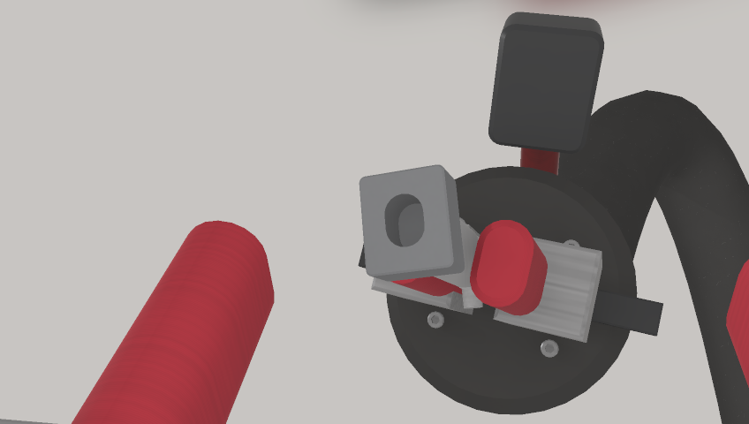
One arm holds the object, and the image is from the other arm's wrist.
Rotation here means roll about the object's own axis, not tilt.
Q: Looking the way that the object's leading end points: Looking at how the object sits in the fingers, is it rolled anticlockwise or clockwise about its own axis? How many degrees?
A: clockwise, 19°
